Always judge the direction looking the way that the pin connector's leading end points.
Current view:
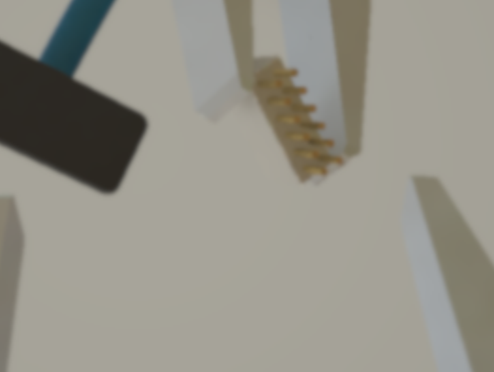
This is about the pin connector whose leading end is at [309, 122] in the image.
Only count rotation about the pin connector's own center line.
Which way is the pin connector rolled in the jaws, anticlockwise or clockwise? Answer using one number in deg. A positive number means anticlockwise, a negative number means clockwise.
+29.6
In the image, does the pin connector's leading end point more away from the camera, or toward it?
Toward
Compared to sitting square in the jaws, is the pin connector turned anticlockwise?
Yes
